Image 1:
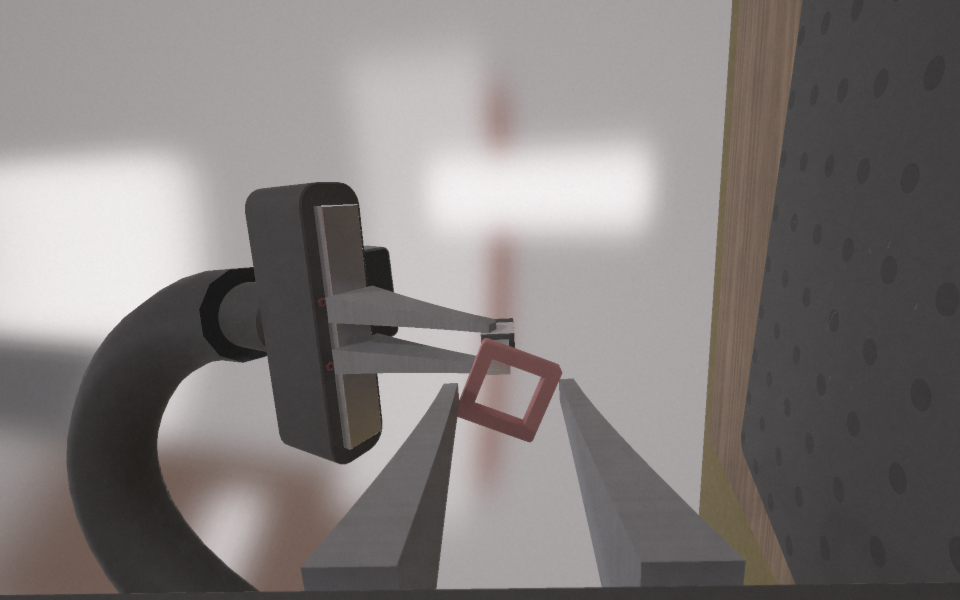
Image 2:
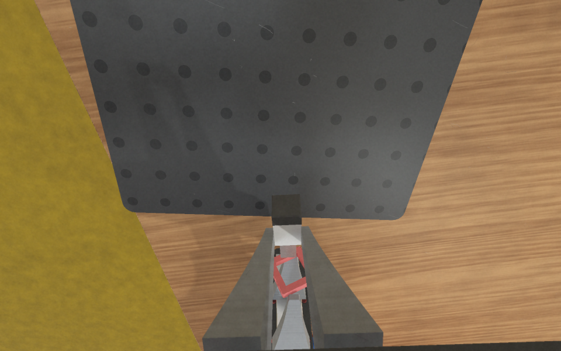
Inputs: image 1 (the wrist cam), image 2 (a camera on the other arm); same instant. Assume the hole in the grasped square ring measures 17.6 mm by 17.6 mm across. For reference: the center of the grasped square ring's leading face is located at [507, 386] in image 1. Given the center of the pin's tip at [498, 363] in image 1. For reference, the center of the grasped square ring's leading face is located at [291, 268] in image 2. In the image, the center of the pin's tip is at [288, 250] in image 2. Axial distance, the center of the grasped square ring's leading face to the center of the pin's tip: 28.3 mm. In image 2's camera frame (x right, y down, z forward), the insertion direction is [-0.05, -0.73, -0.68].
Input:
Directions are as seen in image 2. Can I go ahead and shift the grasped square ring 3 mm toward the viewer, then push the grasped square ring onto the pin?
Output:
No. Roll the grasped square ring 24 degrees anticlockwise, as seen from its tail end. Then make that move, and slide it straight on.
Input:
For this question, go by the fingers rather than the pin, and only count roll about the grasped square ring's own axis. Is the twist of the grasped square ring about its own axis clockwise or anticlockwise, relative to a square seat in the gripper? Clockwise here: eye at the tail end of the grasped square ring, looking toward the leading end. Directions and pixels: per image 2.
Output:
clockwise
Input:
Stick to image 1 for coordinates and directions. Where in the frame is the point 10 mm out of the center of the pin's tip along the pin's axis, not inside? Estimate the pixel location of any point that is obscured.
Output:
[498, 372]
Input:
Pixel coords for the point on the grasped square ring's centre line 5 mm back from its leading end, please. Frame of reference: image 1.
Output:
[508, 393]
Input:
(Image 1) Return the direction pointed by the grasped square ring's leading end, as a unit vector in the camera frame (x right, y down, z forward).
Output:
[0.02, -0.20, 0.98]
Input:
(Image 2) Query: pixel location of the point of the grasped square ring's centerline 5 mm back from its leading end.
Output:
[292, 272]
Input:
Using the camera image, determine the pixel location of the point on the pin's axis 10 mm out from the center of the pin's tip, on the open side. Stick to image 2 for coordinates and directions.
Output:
[288, 259]
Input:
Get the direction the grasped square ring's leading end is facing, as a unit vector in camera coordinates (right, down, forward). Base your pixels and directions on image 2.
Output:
[-0.05, -0.72, -0.70]
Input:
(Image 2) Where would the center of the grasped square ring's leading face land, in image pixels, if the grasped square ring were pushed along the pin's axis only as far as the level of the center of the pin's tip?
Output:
[291, 245]
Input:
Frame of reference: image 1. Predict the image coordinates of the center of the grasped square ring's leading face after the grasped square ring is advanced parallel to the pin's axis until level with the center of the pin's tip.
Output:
[506, 358]
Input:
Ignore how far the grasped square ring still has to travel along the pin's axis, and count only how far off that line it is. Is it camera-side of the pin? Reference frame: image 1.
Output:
Yes.
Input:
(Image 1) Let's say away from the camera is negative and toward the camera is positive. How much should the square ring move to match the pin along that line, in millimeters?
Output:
-2 mm
